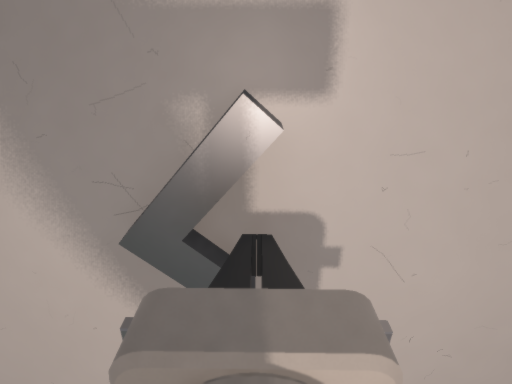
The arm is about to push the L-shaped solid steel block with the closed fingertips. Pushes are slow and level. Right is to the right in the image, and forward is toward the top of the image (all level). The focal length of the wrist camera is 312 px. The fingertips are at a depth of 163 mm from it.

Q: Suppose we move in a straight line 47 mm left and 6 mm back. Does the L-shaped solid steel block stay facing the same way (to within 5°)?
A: No

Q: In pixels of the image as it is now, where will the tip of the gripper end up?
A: (168, 254)

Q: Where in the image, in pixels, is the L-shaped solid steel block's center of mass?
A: (201, 216)

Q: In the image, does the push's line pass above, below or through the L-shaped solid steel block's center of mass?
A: Below it

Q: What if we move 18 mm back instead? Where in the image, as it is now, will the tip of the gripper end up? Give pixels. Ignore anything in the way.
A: (256, 272)

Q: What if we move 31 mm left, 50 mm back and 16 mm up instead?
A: (199, 337)
